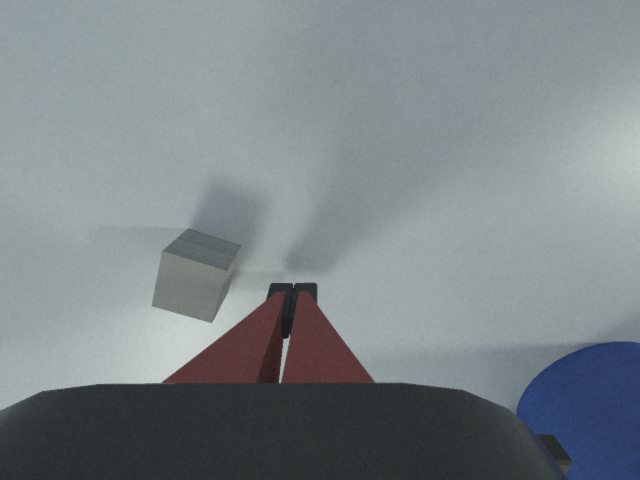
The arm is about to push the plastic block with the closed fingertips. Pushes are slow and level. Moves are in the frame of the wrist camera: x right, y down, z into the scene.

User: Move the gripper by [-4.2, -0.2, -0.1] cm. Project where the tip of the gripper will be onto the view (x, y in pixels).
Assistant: [190, 286]

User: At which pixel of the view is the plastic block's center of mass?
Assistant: [199, 273]

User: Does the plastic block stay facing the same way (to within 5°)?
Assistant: No.

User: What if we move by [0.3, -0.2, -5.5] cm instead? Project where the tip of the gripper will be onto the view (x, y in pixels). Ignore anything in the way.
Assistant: [288, 324]
